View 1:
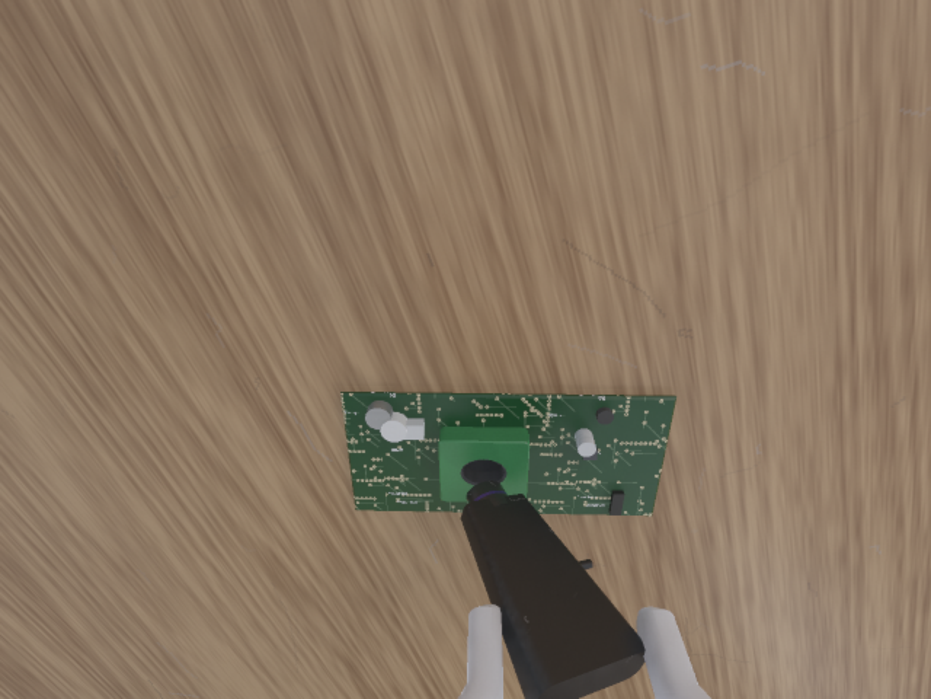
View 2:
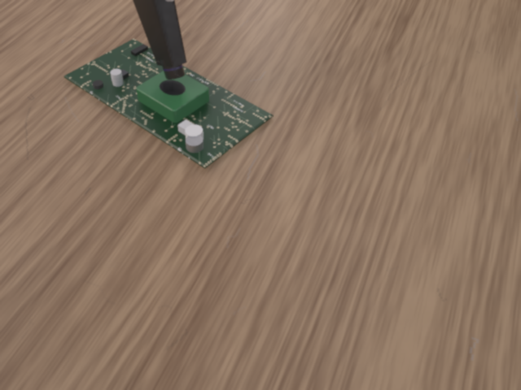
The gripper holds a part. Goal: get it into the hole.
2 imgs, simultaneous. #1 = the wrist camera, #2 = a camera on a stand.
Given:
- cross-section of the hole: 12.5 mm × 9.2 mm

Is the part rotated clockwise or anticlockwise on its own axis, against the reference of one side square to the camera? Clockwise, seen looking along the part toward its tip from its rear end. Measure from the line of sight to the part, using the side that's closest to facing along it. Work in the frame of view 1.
Clockwise

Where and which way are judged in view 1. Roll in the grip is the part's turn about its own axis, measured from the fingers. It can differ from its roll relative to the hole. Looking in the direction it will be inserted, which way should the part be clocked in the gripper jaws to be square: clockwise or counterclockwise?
Counterclockwise

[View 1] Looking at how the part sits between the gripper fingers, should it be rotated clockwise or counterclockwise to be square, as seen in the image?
Counterclockwise

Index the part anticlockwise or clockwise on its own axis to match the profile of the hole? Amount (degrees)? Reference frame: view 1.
Anticlockwise, 14°

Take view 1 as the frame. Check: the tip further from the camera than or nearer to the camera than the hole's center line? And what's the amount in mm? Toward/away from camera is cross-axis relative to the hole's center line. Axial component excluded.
Further, 2.7 mm

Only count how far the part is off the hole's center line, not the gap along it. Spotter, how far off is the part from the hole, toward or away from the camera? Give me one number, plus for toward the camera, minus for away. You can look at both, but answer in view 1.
-2.7 mm

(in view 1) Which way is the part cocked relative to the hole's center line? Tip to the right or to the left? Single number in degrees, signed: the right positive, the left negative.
-25

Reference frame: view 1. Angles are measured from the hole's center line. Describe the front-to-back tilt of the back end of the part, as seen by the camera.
Leaning away from the camera

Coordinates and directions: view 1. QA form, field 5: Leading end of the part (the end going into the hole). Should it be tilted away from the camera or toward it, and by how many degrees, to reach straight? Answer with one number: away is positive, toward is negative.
9°

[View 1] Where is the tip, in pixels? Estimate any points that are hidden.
(483, 491)

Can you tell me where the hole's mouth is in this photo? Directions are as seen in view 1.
(483, 473)

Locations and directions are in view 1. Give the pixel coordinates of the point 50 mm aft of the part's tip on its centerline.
(577, 654)

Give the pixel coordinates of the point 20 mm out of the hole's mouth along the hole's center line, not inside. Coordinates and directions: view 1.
(483, 523)

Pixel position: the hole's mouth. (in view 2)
(172, 87)

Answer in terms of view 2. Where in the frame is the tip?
(175, 76)

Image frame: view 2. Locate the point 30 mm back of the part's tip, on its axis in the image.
(156, 10)

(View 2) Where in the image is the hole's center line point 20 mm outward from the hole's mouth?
(167, 50)

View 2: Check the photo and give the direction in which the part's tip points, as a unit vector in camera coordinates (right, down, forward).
[0.22, 0.89, 0.41]

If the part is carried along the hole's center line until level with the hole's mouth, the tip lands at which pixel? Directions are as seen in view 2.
(176, 84)

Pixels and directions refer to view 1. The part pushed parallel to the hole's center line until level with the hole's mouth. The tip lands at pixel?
(483, 480)

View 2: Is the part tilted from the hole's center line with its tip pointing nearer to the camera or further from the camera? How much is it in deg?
Nearer, 25°

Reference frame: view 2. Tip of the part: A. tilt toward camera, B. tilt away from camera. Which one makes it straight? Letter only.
B

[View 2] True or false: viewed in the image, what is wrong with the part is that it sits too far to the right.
True

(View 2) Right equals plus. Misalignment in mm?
2.0 mm
